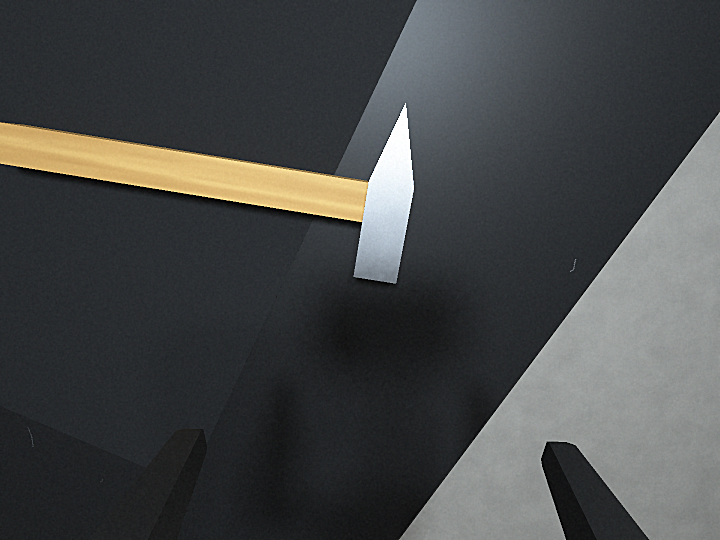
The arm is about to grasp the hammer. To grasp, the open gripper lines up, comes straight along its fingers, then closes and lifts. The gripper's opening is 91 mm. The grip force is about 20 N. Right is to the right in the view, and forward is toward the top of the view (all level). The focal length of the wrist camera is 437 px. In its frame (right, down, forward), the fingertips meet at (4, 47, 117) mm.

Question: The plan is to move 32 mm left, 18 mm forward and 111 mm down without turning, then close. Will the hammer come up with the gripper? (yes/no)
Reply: no

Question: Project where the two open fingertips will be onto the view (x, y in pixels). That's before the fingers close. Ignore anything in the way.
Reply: (220, 270) and (399, 275)

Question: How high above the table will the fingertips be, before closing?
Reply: 6 mm
